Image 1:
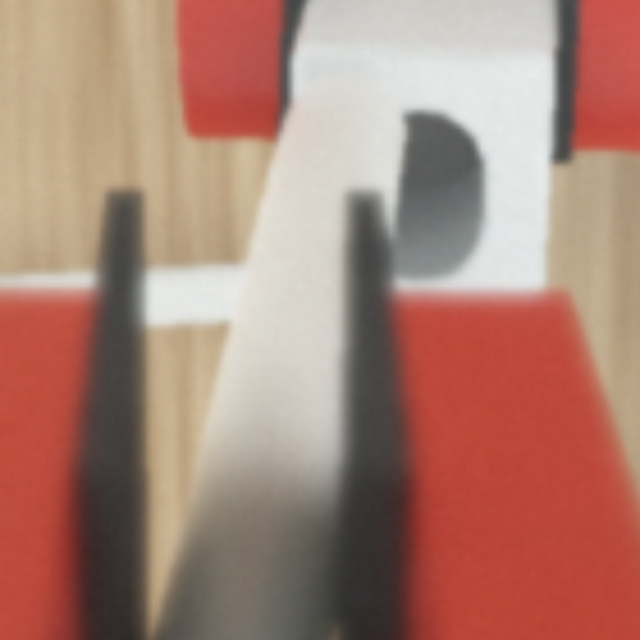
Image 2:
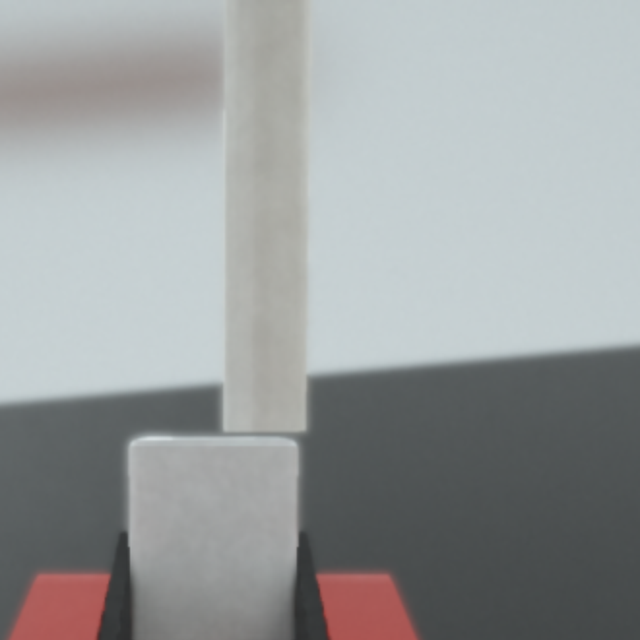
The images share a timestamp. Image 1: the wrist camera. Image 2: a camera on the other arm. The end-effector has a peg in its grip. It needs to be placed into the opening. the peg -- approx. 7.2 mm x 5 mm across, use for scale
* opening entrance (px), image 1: (418, 198)
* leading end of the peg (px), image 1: (337, 155)
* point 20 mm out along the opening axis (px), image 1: (395, 387)
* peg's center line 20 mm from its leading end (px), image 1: (301, 338)
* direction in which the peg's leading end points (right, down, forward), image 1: [0.11, -0.46, 0.88]
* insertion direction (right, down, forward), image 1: [0.11, -0.46, 0.88]
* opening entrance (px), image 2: (213, 438)
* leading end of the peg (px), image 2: (265, 431)
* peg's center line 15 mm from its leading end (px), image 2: (267, 193)
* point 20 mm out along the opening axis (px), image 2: (213, 124)
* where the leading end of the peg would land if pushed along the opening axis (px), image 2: (265, 438)
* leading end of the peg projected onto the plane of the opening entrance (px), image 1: (338, 152)

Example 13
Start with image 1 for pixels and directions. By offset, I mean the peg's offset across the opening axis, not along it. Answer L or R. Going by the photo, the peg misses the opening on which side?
L

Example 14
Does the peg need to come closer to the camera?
No.

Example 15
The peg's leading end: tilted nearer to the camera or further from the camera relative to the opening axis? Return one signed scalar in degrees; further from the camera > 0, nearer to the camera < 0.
0

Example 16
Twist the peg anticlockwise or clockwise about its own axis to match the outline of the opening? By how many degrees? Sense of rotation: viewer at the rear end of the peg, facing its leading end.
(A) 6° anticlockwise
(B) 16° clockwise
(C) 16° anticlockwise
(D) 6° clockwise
C

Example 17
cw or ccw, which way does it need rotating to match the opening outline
ccw

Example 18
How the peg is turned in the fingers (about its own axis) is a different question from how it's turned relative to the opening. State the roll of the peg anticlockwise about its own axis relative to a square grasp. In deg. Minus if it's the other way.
-16
